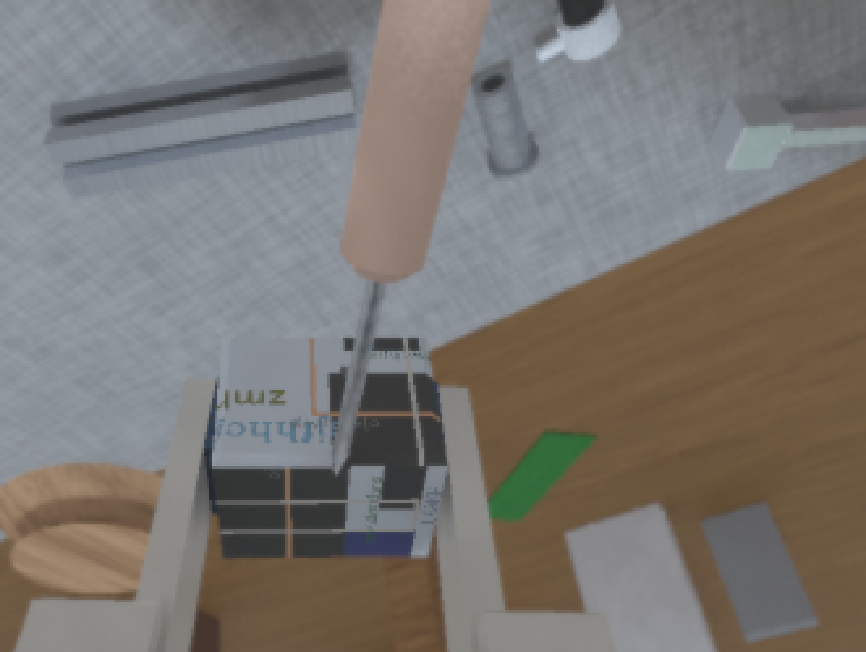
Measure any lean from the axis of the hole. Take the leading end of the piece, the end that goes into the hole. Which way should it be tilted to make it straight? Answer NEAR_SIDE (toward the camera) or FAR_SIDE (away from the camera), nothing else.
FAR_SIDE
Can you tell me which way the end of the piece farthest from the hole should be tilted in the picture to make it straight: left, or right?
Left
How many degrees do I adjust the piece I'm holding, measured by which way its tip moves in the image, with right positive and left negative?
6.8°
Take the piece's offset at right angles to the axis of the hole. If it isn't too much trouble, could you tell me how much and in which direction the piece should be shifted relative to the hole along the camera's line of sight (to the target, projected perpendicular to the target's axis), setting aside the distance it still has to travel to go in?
21 mm away from the camera
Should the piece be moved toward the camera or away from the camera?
away from the camera
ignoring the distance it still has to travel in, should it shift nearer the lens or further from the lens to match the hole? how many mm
further from the lens, 21 mm
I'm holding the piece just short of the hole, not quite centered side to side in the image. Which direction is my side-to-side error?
Leftward.
